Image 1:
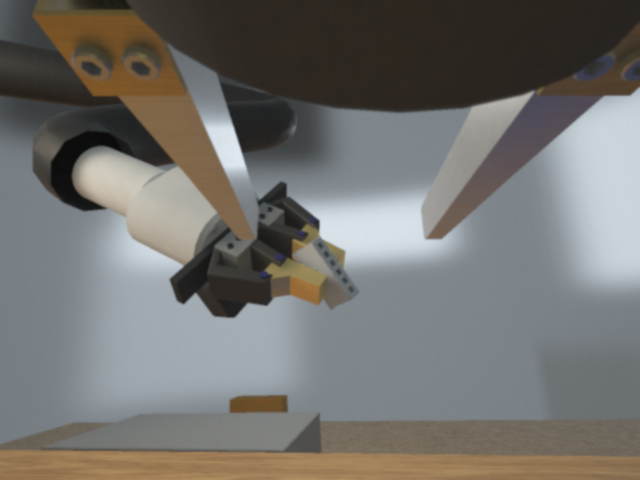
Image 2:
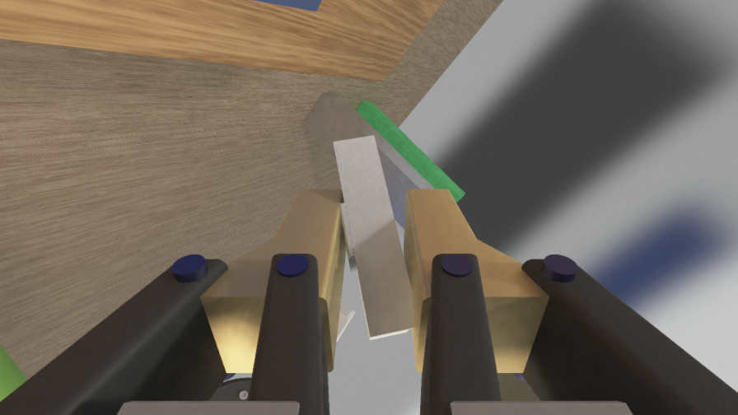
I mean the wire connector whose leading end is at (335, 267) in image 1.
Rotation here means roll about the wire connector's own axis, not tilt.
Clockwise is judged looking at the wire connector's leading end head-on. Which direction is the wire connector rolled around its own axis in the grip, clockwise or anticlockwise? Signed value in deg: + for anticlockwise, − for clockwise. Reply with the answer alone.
-11.6
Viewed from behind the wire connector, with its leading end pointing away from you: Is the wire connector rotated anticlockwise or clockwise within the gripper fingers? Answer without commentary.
Anticlockwise
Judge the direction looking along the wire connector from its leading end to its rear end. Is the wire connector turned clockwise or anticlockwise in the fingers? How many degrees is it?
11.6° clockwise
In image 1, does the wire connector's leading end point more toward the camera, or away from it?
Toward
